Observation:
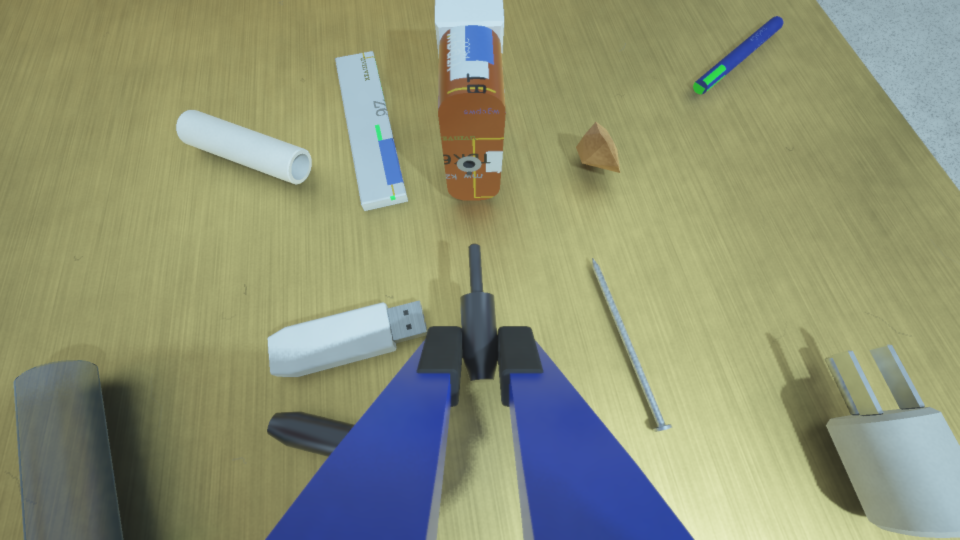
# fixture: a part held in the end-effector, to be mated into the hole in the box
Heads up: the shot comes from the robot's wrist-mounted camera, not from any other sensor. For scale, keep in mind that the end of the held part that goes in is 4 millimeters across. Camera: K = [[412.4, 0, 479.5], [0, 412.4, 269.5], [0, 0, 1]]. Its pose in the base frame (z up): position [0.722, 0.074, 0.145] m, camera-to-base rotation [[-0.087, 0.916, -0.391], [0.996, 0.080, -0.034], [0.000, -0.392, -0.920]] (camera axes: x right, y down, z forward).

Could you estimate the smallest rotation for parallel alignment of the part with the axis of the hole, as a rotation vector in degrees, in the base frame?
[0, -1, -2]
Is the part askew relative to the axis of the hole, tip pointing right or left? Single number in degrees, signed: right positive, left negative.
-2
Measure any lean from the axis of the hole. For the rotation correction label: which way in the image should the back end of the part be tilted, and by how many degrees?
Left, 2°
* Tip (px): (474, 245)
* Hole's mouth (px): (469, 164)
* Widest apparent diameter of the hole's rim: 13 px
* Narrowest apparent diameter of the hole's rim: 8 px
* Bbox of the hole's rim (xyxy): [462, 160, 475, 168]
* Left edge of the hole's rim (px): (462, 164)
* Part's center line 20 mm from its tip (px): (477, 303)
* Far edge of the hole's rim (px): (469, 168)
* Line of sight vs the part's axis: 65°
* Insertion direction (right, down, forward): [-0.03, -0.92, 0.39]
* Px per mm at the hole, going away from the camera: 1.8
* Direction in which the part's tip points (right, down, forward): [-0.06, -0.93, 0.37]
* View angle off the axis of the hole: 53°
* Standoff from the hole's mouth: 3.2 cm
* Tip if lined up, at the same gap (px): (470, 245)
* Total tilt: 2°
